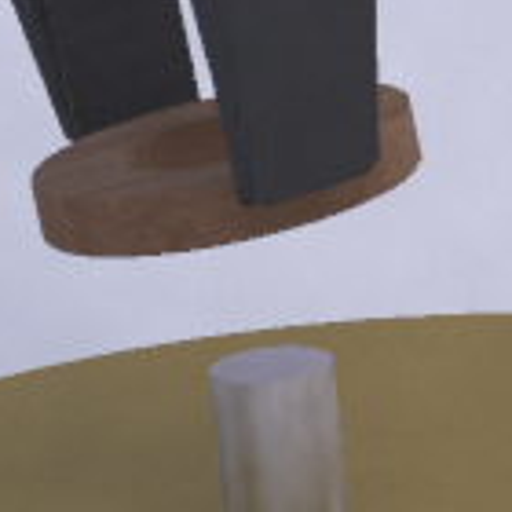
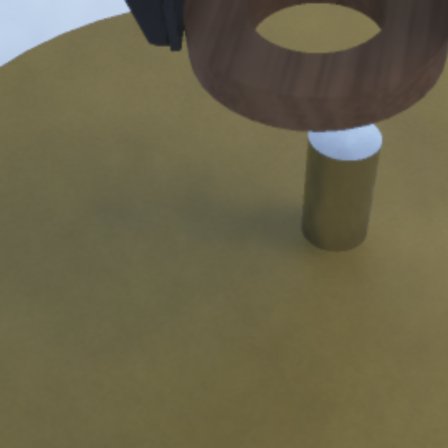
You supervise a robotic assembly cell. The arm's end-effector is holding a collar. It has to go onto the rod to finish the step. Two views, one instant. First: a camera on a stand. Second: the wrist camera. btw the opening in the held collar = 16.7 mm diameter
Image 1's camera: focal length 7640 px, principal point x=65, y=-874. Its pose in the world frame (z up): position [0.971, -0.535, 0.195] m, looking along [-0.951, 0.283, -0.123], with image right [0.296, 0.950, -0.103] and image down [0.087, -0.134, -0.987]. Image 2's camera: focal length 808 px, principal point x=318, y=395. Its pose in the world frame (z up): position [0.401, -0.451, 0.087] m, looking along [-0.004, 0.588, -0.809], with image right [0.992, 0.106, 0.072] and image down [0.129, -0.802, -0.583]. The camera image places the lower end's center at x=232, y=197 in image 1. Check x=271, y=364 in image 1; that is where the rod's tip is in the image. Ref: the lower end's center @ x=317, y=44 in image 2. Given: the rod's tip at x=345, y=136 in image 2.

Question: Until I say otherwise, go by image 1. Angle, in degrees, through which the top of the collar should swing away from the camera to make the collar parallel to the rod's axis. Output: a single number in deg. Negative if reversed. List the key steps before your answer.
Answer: If it were straight, the collar would be seen about 75° from end-on
It's seen about 77° from end-on
Its top leans 77 - 75 = 2° further from the camera, so its lower end points nearer to the camera
Answer: -2

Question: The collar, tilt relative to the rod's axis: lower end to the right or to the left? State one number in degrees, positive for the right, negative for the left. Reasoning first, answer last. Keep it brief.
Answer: Lower end at x=232, y=197
10 mm back along its center line: x=206, y=78
If it were straight, that would be at x=220, y=77
The difference has a component of 13.4 px to the left
At about 12.38 px/mm, that's 13.4 / 12.38 = 1.1 mm
Its top leans asin(1.1 / 10) = 6° that way, so its lower end points to the right
Answer: 6

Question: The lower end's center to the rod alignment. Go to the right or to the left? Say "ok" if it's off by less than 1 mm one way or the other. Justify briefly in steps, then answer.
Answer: Lower end at x=232, y=197, rod at x=271, y=364
Gap along the axis ≈ 12.9 mm
Pushed straight on, it lands at x=248, y=351
Its miss has a component of 20.9 px to the left
Scale that way ≈ 12.37 px/mm
Offset = 20.9 / 12.37 = 1.7 mm
Answer: Right

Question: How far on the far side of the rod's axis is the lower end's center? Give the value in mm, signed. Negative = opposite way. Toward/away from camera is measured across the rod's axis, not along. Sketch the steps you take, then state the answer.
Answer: Image 1: lower end at x=232, y=197, rod at x=271, y=364
Image 2: lower end at x=317, y=44, rod at x=345, y=136
Let g be the gap along the axis, d the offset away from image 1's camera, and s the offset to the right in image 1
s ≈ -1.7 mm
In image 1 it looks 13.6 mm out along the axis: 0.96 g + 0.28 d = 13.6
In image 2 it looks -4.6 mm across the axis (right is positive): -0.95 d + 0.31 s = -4.6
Solving: g = 12.9 mm, d = 4.3 mm
Answer: 4.3
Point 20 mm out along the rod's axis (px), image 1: x=246, y=123
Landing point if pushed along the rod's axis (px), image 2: x=311, y=133

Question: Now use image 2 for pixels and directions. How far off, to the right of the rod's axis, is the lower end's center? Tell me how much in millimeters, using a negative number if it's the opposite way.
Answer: -4.6

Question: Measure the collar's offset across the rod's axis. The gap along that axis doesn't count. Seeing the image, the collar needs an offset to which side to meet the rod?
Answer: The right
